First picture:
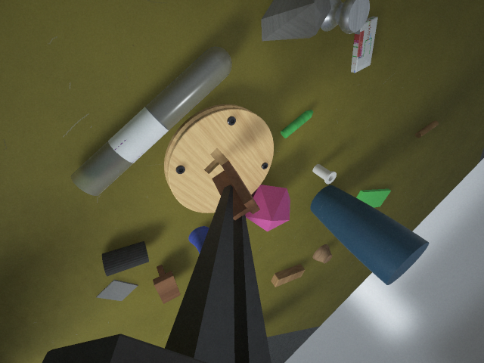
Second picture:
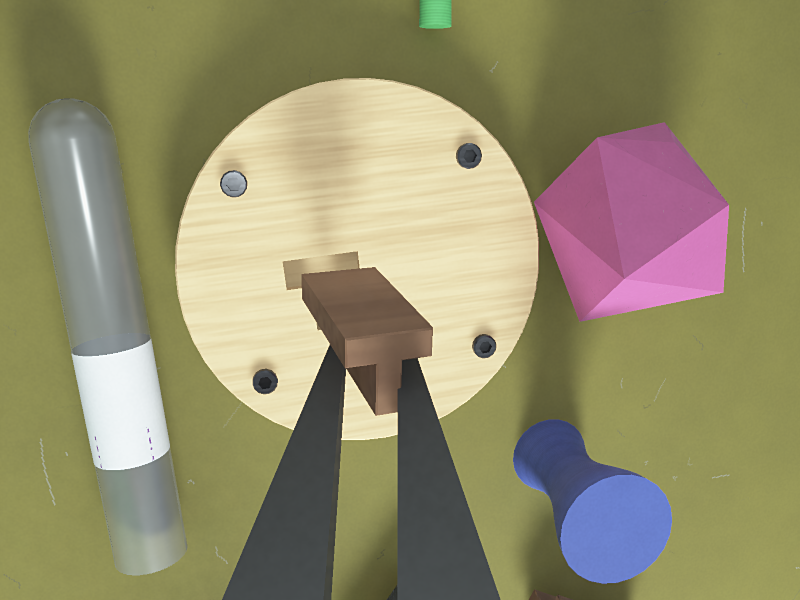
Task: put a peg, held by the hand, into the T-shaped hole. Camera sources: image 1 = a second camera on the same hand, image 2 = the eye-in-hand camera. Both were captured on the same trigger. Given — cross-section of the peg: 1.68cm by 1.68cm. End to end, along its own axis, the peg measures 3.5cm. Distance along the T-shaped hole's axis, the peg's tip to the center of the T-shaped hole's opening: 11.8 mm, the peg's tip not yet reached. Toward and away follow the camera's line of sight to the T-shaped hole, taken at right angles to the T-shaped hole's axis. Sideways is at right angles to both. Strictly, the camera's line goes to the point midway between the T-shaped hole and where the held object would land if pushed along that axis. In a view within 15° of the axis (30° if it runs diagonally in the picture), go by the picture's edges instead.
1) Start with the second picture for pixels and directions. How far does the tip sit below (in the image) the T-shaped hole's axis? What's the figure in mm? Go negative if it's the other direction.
+0.4
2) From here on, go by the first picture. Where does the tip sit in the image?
(223, 173)
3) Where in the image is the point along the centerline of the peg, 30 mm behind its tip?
(241, 205)
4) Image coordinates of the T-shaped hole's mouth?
(215, 163)
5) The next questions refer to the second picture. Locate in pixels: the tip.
(338, 305)
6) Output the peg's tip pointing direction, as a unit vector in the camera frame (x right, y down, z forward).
[-0.34, -0.36, 0.87]
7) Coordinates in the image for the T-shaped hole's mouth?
(325, 292)
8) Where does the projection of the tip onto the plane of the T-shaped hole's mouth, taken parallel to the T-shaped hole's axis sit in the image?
(333, 294)
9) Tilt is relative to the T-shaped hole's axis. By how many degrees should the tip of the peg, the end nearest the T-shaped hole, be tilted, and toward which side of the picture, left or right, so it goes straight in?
9.2° to the right
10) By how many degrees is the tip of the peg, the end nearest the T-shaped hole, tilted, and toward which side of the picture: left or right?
9.2° to the left
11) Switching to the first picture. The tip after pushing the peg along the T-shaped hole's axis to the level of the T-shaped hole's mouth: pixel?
(216, 165)
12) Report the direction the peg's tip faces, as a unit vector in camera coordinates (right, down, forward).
[-0.43, -0.70, 0.57]
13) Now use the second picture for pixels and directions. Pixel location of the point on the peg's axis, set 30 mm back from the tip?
(380, 362)
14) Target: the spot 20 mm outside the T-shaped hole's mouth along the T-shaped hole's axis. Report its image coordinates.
(333, 312)
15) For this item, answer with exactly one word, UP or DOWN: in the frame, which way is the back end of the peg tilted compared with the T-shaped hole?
DOWN
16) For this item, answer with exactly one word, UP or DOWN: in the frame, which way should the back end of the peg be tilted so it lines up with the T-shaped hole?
UP
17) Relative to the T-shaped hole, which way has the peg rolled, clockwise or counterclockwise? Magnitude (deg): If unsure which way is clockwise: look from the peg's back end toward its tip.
clockwise, 5.0°
